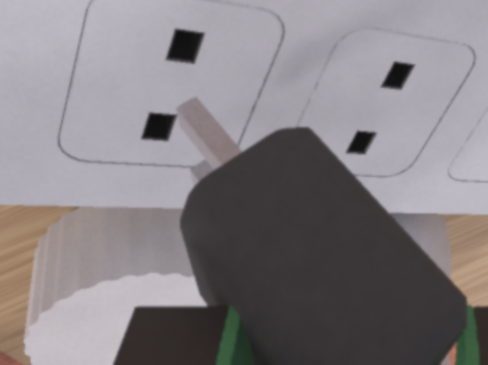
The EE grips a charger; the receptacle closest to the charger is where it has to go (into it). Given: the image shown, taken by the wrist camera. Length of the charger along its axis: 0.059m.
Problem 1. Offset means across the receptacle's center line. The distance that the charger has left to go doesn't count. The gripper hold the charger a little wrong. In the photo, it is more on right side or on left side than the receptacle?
Right side

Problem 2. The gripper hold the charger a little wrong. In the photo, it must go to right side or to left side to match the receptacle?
Left side

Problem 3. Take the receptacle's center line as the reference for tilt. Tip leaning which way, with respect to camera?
Toward the camera.

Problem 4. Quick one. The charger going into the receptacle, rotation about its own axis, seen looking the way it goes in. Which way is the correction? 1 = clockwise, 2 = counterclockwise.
1

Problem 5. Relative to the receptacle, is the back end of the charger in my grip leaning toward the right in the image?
Yes

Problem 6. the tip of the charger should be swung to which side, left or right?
right

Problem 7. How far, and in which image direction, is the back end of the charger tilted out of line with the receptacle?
27° to the right

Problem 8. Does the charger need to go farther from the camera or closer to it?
Closer to the camera, by 2.6 mm.
